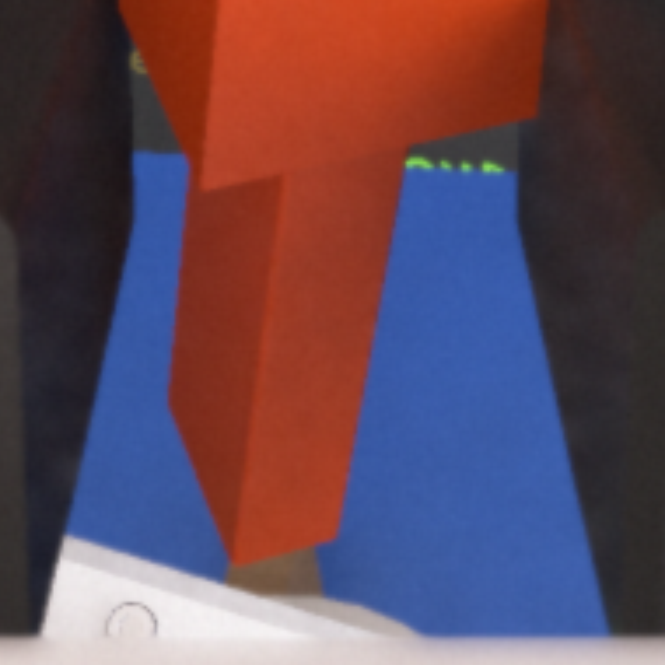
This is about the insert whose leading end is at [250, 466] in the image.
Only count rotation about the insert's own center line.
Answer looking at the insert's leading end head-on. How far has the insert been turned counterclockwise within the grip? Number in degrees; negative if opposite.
-21
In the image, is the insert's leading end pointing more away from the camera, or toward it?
away
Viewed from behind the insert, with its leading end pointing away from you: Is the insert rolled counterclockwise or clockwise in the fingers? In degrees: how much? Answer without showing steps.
21° counterclockwise
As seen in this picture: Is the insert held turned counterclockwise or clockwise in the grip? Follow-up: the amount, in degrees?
21° counterclockwise
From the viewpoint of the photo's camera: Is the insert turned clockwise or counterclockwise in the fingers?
counterclockwise
